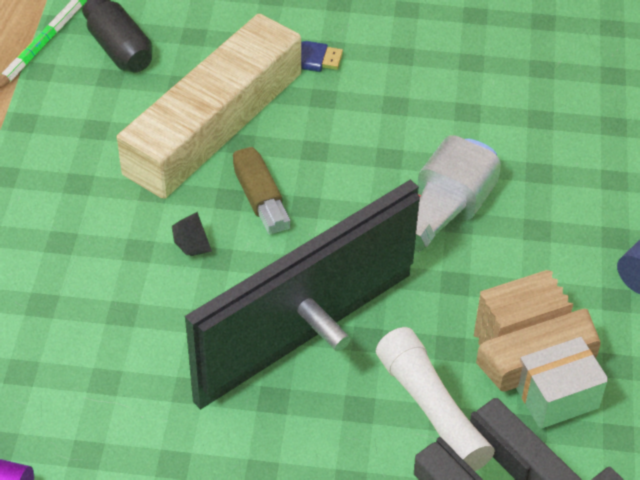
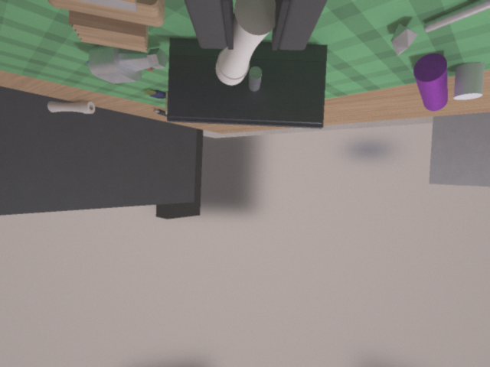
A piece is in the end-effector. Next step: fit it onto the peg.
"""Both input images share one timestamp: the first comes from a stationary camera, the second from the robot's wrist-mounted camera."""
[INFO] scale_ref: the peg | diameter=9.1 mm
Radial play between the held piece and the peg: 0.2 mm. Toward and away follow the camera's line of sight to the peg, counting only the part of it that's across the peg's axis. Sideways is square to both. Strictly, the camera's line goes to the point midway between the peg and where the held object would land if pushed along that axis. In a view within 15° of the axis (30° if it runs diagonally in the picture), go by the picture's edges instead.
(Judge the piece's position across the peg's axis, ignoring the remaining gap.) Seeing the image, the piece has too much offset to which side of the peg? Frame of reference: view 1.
The right
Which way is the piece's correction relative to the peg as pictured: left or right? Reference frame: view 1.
Left
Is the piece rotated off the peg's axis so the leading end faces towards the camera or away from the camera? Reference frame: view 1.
away
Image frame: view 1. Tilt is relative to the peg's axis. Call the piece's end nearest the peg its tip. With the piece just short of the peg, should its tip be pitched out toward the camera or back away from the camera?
Out toward the camera
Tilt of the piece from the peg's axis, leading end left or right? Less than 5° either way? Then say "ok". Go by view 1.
right
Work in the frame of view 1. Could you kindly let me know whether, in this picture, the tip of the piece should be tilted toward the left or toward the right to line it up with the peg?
The tip should be tilted toward the left.
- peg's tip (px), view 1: (342, 344)
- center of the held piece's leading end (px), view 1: (394, 342)
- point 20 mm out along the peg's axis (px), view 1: (371, 372)
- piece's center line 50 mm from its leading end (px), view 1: (451, 424)
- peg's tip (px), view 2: (255, 72)
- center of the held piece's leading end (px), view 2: (230, 69)
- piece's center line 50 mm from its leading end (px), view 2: (246, 34)
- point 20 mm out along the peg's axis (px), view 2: (256, 60)
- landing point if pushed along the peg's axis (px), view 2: (231, 78)
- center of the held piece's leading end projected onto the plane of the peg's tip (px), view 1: (371, 319)
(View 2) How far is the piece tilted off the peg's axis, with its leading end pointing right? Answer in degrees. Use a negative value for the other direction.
-11
